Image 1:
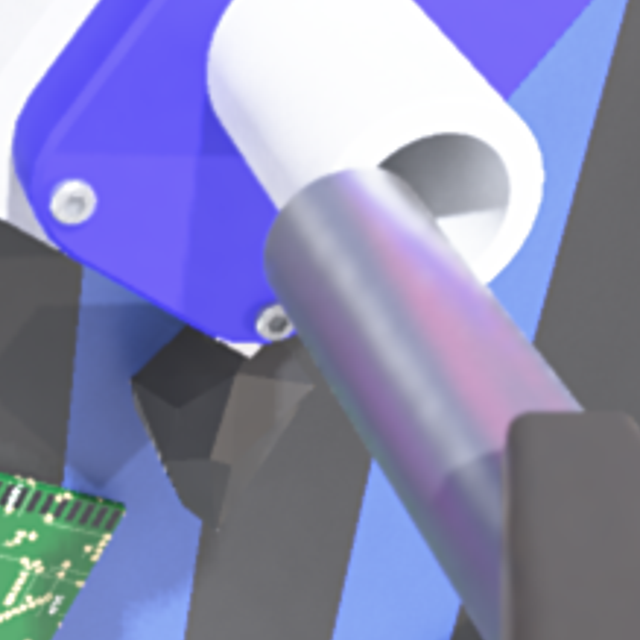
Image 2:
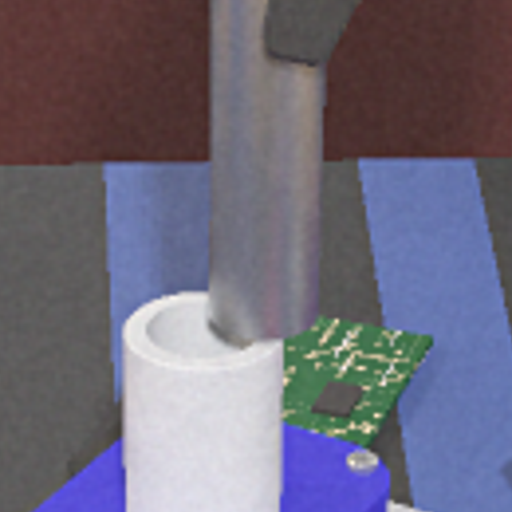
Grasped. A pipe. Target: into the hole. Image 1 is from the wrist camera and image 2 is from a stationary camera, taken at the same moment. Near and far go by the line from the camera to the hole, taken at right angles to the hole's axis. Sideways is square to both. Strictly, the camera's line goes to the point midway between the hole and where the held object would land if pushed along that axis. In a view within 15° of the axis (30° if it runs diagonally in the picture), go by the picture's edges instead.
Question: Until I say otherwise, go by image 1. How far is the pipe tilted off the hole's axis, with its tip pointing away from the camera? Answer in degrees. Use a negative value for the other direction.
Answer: 0
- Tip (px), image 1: (343, 244)
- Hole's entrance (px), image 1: (430, 212)
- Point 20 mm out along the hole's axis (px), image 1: (531, 343)
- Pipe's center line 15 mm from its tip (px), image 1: (412, 344)
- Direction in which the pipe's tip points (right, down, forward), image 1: [-0.31, -0.62, 0.72]
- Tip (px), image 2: (263, 313)
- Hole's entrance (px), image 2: (203, 329)
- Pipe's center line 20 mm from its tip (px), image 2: (266, 173)
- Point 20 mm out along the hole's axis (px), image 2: (204, 189)
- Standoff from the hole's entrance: 1.1 mm
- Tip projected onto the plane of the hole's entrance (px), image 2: (263, 321)
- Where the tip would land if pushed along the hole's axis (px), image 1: (339, 237)
